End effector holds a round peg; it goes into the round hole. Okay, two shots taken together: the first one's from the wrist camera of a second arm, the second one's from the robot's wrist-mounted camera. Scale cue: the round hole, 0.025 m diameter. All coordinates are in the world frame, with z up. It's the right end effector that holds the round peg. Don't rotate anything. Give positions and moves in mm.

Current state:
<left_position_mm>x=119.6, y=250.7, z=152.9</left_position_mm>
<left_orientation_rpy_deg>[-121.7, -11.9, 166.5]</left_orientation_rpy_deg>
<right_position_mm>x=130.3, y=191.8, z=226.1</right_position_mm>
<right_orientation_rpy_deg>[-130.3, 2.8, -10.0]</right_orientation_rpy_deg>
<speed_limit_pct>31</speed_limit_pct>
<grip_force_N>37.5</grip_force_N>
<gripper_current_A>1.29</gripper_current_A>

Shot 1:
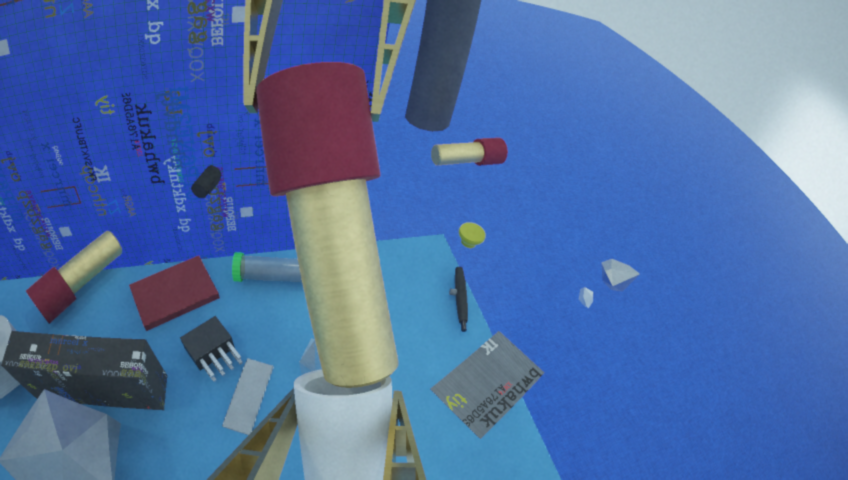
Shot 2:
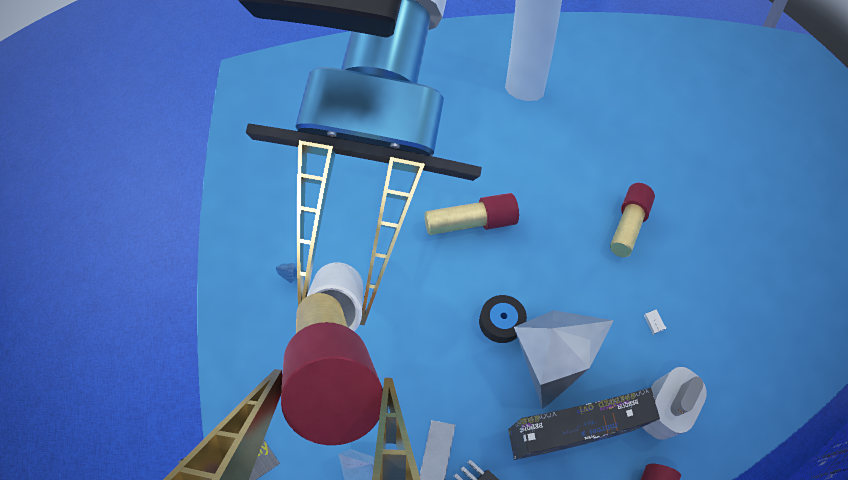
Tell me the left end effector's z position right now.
152.9
